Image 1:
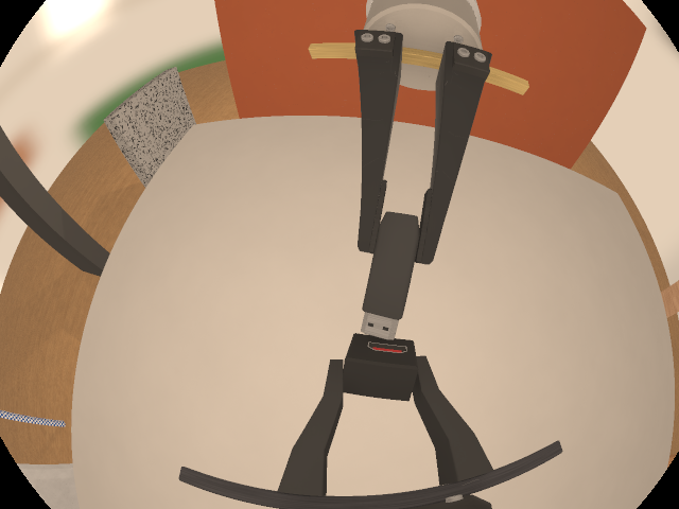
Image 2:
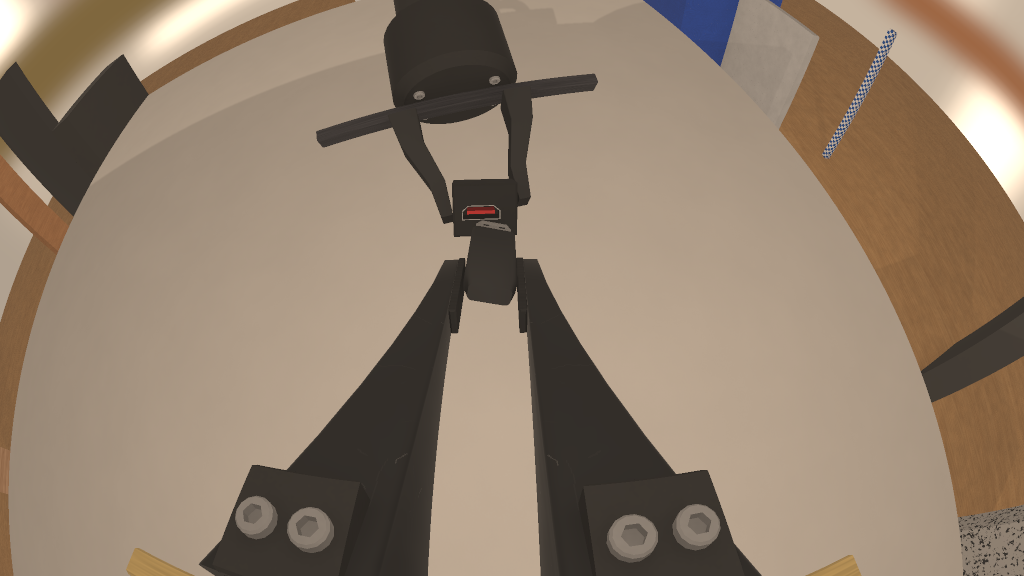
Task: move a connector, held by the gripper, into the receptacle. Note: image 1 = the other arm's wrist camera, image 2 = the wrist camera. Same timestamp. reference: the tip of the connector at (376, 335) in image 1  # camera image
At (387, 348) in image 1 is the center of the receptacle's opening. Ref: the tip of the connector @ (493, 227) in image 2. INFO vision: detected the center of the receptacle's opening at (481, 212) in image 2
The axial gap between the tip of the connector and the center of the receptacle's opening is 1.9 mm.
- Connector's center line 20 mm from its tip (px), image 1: (388, 287)
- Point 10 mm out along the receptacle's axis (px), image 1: (391, 324)
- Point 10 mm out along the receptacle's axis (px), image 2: (481, 217)
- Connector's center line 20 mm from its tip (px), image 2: (492, 249)
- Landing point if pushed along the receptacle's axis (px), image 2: (493, 226)
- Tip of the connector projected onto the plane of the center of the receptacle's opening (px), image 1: (376, 339)

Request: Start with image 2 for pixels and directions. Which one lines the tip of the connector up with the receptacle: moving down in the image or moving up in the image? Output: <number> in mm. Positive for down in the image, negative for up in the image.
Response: -5.8

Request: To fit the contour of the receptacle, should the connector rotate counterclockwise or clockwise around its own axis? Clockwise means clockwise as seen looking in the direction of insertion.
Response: Counterclockwise

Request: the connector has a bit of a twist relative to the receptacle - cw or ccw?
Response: cw

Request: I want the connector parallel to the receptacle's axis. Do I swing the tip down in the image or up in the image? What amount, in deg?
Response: 10° down

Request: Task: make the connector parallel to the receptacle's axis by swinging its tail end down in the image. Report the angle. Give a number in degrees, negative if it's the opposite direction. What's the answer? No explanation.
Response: -10

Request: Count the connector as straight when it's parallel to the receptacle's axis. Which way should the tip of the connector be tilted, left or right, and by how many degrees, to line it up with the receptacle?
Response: Left, 5 degrees

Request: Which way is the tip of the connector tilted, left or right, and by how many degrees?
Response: Right, 5 degrees

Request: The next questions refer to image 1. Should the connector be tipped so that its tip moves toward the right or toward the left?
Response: Its tip should move toward the right.

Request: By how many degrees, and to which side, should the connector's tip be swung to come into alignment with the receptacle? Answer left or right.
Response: 4 degrees, right
